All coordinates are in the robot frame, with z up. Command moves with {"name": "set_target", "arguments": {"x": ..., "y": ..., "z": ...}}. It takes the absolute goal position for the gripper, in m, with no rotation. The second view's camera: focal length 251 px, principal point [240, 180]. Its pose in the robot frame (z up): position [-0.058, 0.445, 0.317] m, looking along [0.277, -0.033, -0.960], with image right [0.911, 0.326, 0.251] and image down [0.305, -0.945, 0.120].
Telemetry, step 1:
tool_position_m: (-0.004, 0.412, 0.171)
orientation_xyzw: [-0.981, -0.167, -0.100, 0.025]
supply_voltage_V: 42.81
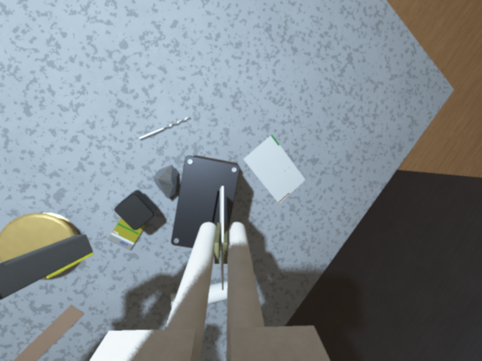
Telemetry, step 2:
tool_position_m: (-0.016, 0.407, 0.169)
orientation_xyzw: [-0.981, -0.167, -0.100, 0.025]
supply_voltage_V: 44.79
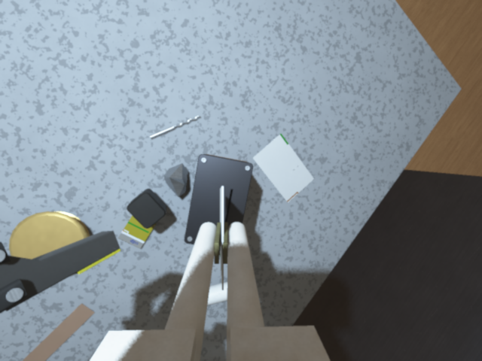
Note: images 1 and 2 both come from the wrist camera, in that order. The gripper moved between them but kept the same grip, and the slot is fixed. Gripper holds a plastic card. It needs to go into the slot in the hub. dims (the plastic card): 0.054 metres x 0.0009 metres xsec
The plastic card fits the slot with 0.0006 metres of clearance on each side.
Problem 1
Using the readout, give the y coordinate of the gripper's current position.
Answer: 0.407 m
